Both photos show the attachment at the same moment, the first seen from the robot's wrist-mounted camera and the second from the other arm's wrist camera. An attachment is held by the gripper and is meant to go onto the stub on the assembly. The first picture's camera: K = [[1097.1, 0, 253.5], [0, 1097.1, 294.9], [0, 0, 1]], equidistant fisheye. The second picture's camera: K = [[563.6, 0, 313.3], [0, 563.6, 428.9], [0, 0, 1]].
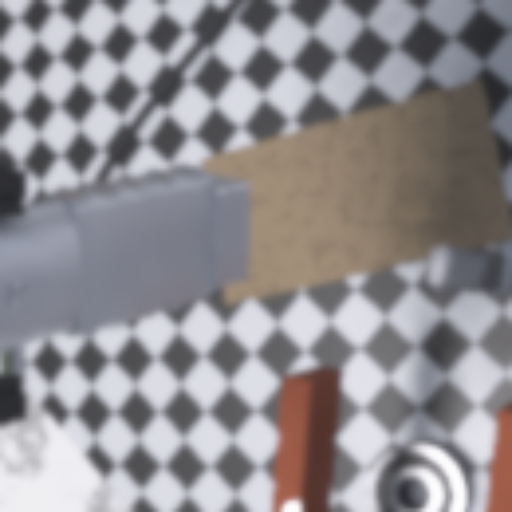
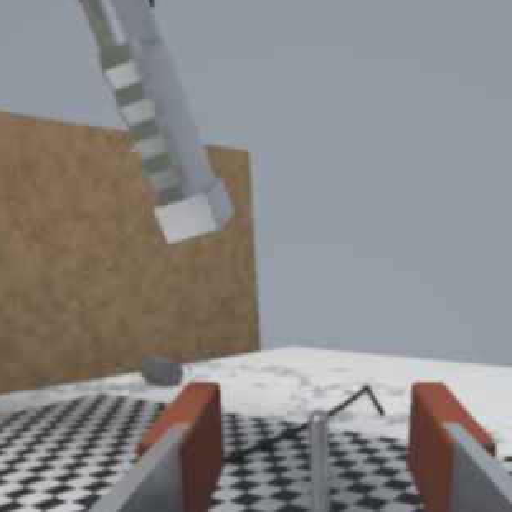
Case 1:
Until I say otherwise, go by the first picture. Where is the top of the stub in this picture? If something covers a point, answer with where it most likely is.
(437, 267)

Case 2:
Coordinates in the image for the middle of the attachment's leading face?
(223, 224)

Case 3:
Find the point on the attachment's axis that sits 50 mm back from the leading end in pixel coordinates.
(15, 278)

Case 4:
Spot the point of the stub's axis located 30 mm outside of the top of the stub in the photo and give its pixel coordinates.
(392, 263)

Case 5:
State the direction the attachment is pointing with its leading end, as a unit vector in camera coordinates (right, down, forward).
[0.68, -0.22, 0.70]

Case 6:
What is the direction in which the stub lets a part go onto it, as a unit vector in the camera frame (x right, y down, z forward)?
[0.46, 0.00, 0.89]

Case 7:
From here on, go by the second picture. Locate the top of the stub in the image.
(317, 412)

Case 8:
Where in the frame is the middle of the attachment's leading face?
(202, 228)

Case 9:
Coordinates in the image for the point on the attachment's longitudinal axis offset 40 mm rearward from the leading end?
(135, 52)

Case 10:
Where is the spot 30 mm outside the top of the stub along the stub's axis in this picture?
(314, 301)

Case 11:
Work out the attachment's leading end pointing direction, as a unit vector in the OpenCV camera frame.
[0.28, 0.82, 0.50]

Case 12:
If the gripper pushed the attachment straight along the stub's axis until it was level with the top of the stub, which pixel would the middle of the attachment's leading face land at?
(217, 411)

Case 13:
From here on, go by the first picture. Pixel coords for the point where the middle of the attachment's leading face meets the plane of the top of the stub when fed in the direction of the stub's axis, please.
(324, 236)

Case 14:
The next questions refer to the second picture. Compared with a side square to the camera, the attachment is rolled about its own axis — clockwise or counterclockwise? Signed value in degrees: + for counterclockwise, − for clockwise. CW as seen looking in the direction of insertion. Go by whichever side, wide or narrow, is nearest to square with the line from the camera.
-16

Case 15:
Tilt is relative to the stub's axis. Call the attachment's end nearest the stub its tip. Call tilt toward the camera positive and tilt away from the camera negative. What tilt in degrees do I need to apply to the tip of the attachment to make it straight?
+14°

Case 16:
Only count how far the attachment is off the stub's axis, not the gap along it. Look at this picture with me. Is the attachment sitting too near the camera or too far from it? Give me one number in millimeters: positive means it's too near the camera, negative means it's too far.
-6.9 mm

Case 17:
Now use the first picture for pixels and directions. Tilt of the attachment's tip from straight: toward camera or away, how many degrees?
Toward, 15°

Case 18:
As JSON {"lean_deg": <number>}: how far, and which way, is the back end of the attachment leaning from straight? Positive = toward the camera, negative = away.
{"lean_deg": -15}
